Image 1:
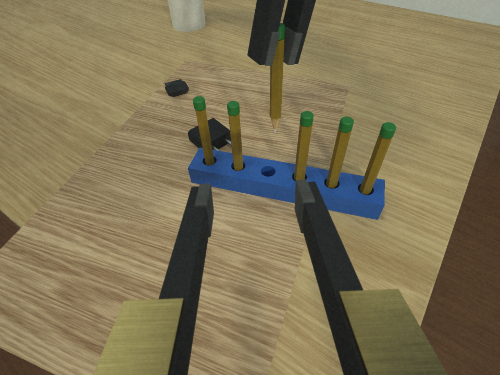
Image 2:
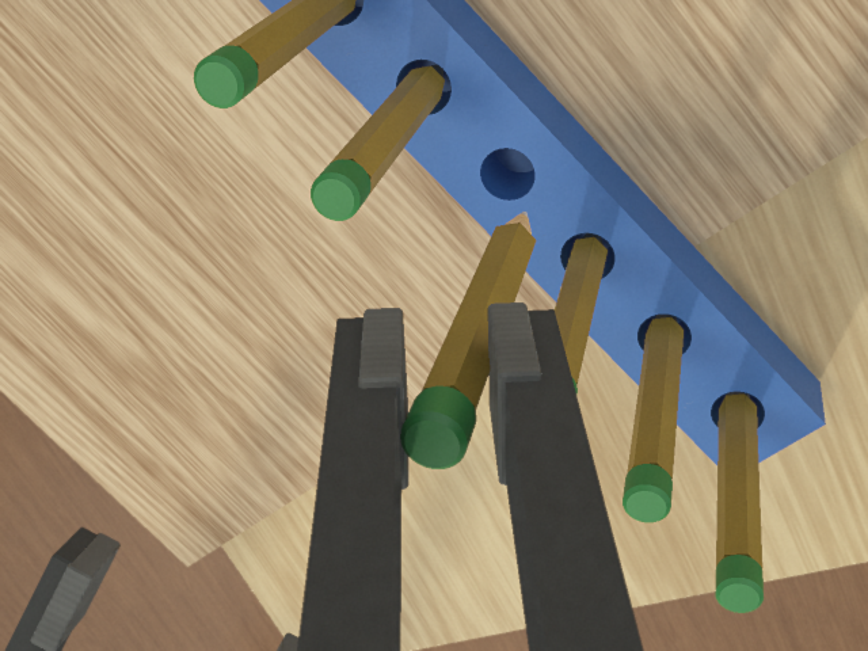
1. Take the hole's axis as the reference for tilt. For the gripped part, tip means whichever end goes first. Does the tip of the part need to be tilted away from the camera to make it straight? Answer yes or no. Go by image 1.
yes
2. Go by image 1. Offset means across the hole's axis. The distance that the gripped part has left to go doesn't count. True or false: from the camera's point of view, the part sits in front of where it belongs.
False
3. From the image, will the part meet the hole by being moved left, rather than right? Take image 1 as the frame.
Yes
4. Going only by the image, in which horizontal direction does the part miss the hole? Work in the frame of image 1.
Rightward
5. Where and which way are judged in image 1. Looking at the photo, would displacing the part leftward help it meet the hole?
Yes
